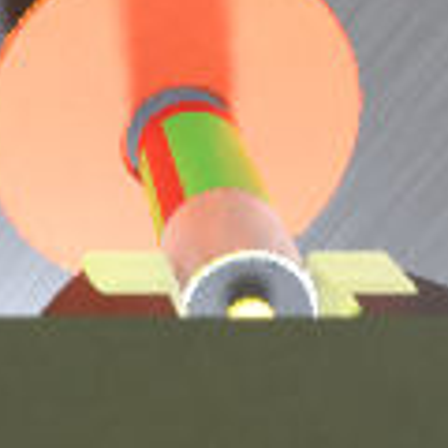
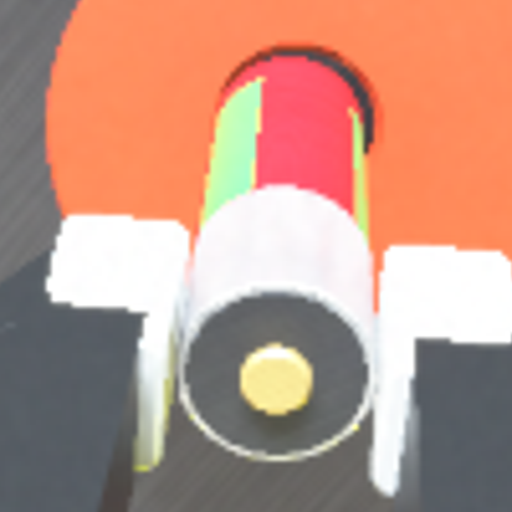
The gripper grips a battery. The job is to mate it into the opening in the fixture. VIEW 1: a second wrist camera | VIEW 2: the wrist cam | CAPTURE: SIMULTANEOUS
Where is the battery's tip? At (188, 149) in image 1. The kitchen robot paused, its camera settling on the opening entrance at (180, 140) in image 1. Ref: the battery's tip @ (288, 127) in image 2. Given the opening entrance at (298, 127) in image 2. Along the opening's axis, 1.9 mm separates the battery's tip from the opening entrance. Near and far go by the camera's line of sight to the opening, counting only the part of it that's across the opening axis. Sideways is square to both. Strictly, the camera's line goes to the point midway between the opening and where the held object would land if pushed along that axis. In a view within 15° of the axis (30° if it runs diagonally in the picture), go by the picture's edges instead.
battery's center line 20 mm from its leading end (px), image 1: (208, 204)
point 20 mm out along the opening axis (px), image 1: (212, 205)
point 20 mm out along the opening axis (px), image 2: (276, 187)
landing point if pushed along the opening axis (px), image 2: (290, 121)
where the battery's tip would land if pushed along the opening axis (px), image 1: (185, 143)

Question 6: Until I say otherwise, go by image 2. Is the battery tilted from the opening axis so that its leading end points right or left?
left

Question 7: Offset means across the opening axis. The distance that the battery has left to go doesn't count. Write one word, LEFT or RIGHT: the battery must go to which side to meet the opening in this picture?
RIGHT

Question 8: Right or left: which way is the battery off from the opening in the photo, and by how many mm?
Left, 0.9 mm

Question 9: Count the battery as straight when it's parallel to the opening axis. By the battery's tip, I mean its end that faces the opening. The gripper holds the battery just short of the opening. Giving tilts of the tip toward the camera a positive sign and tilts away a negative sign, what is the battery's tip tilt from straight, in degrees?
+3°

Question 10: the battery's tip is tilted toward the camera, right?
yes
